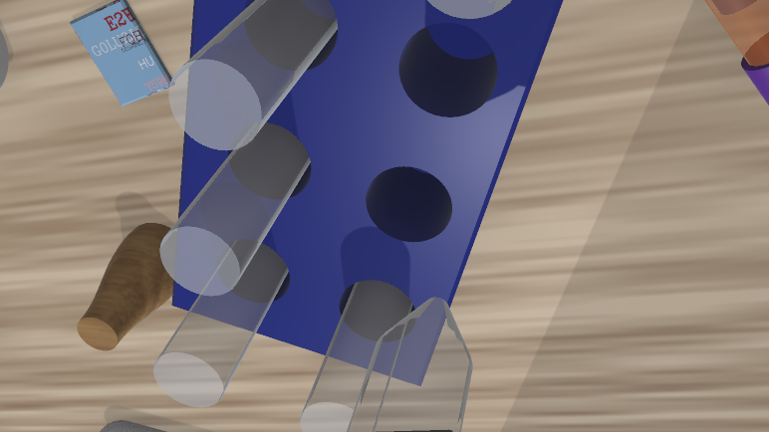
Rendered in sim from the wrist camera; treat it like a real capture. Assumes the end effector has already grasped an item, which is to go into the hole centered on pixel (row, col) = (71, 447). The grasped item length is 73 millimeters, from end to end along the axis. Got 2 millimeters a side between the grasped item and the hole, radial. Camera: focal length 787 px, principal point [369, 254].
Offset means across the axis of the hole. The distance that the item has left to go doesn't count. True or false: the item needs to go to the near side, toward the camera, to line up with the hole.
True
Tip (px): [437, 306]
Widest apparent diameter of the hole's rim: 99 px
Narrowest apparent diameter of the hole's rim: 93 px
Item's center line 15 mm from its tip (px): [422, 363]
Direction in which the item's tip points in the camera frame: [0.23, -0.57, 0.79]
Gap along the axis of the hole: 43.1 mm
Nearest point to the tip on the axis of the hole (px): [407, 175]
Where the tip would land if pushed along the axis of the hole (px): [468, 185]
